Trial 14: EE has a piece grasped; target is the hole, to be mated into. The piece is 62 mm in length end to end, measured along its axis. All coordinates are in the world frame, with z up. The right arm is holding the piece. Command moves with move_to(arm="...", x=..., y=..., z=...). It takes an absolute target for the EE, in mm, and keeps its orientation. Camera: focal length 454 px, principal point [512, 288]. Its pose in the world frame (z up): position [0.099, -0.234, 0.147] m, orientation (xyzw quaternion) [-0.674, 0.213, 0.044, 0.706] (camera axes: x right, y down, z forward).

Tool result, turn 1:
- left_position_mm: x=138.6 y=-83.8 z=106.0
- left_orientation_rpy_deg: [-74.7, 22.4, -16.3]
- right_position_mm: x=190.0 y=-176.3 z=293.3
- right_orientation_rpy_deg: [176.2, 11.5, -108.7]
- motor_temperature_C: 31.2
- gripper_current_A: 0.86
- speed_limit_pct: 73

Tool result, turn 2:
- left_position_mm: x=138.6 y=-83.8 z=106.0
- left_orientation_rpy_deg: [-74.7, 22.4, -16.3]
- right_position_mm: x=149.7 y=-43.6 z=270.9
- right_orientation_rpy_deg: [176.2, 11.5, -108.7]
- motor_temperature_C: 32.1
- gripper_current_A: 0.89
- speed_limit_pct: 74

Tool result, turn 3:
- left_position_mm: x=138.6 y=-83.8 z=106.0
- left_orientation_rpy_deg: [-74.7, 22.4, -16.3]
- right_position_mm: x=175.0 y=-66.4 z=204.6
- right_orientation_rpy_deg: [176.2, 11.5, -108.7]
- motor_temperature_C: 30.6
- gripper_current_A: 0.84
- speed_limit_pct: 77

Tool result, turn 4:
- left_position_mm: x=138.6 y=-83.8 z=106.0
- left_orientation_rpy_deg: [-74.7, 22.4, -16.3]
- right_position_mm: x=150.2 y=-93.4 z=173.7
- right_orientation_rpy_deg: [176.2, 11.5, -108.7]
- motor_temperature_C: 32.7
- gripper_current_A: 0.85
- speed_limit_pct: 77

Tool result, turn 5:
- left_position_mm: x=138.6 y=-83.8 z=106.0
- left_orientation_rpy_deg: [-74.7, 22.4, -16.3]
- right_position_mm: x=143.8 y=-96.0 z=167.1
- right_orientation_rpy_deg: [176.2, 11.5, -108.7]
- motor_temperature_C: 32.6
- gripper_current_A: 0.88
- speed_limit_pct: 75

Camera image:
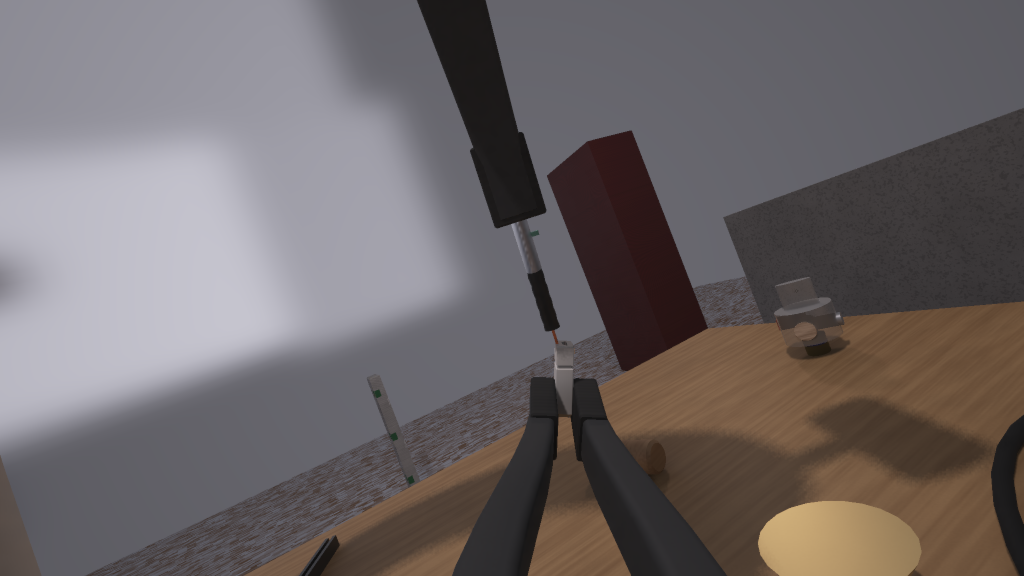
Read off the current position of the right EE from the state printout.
x=143.8 y=-96.0 z=167.1
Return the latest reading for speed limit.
75%
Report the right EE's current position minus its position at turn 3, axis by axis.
x=-31.2 y=-29.6 z=-37.5
